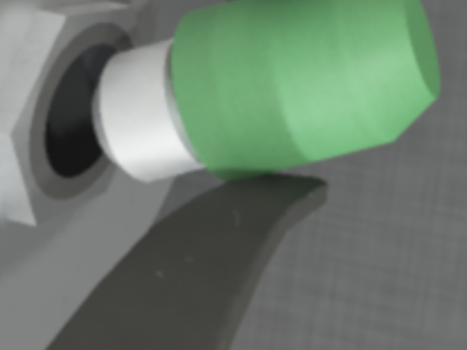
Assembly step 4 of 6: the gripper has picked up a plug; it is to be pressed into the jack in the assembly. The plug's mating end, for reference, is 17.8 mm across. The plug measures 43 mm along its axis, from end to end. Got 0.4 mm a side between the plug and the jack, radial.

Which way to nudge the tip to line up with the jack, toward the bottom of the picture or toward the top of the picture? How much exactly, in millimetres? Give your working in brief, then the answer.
Tip at [119, 121], jack at [87, 110]
Gap along the axis ≈ 4.7 mm
Pushed straight in, it lands at [87, 114]
Its miss has a component of 4.1 px toward the bottom of the picture
Scale that way ≈ 7.58 px/mm
Offset = 4.1 / 7.58 = 0.5 mm
=> up, 0.5 mm
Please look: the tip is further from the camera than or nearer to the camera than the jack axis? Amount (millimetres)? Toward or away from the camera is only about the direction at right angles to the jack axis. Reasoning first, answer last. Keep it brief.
Tip at [119, 121], jack at [87, 110]
Gap along the axis ≈ 4.7 mm
Pushed straight in, it lands at [87, 114]
Its miss has a component of 1.2 px further from the camera
Scale that way ≈ 3.87 px/mm
Offset = 1.2 / 3.87 = 0.3 mm
=> further, 0.3 mm
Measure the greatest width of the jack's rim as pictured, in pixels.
141 px
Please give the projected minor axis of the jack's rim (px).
72 px
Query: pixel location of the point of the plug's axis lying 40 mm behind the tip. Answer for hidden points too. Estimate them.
[400, 46]
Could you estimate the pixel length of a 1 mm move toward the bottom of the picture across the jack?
7.6
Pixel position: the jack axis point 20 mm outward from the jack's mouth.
[225, 139]
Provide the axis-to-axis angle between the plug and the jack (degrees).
25°
